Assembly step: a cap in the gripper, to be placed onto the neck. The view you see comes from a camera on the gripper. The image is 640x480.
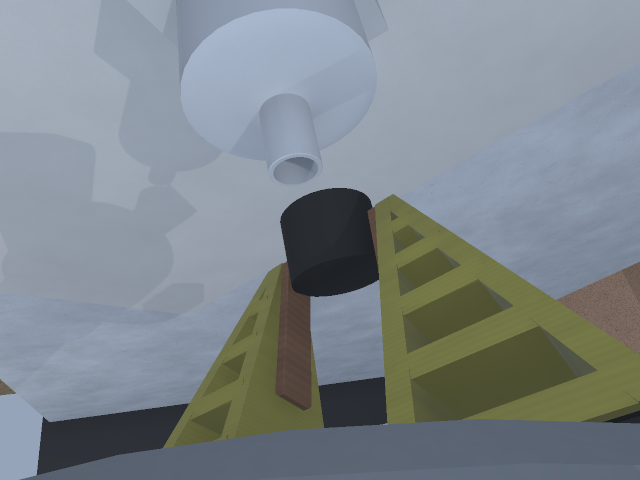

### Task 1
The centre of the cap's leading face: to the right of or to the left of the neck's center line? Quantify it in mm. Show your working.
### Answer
Leading end at (325, 213), neck at (295, 171)
Gap along the axis ≈ 13.3 mm
Pushed straight on, it lands at (313, 157)
Its miss has a component of 20.1 px to the right
Scale that way ≈ 4.89 px/mm
Offset = 20.1 / 4.89 = 4.1 mm
Final answer: right, 4.1 mm
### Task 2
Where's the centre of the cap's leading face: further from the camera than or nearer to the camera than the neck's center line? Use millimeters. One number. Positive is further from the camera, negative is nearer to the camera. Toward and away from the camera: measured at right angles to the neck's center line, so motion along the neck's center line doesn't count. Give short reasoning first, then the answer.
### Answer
Leading end at (325, 213), neck at (295, 171)
Gap along the axis ≈ 13.3 mm
Pushed straight on, it lands at (313, 157)
Its miss has a component of 10.3 px nearer to the camera
Scale that way ≈ 2.95 px/mm
Offset = 10.3 / 2.95 = 3.5 mm
Final answer: -3.5
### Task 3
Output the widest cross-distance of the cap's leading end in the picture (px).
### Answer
92 px
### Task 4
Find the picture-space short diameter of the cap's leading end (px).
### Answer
46 px
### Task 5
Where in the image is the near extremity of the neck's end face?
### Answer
(291, 154)
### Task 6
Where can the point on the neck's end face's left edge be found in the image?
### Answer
(268, 176)
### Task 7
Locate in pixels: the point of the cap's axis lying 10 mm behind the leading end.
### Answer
(337, 261)
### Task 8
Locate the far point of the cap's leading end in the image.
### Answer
(329, 234)
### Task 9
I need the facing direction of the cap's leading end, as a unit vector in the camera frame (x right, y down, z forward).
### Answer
[-0.20, -0.87, 0.45]
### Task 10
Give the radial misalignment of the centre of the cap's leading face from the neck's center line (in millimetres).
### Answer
5.4 mm
